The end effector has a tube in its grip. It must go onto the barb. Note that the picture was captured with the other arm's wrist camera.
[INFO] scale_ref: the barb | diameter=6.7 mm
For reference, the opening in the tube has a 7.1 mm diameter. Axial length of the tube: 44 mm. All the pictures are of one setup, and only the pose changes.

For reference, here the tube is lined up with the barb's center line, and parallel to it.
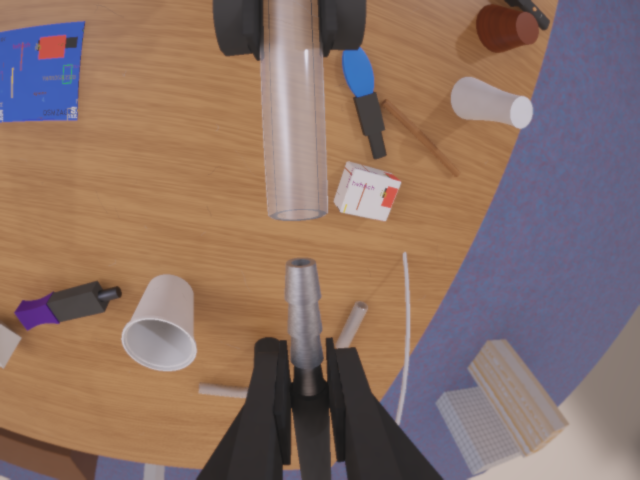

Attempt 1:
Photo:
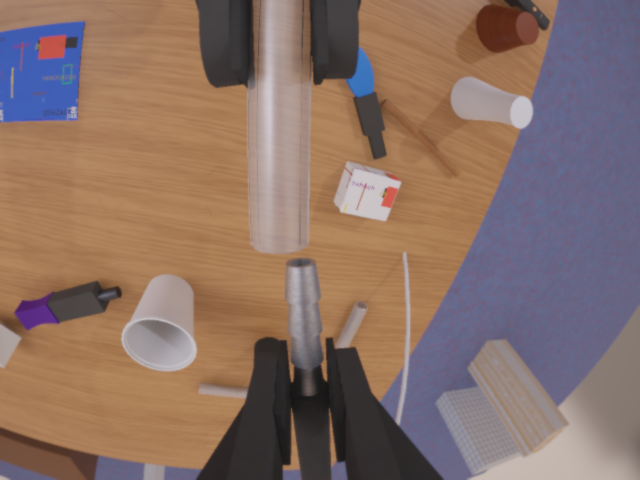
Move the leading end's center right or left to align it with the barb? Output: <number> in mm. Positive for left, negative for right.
-3.4

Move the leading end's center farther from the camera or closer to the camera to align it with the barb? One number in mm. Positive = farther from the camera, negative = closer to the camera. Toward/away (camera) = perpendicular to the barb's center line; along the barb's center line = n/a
-0.8

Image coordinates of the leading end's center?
(279, 244)

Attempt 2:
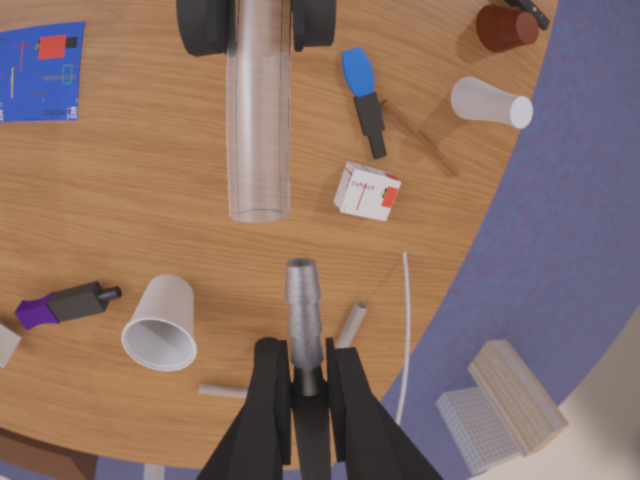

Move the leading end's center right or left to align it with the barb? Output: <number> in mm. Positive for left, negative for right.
-6.4

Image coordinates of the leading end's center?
(259, 215)

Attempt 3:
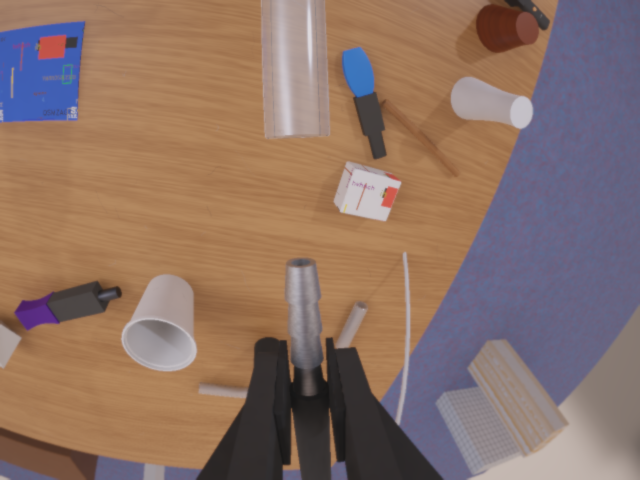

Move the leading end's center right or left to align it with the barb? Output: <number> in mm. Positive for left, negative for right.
+0.5

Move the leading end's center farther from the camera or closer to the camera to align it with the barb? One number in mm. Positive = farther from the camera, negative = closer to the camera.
+2.1

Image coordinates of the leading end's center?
(297, 137)
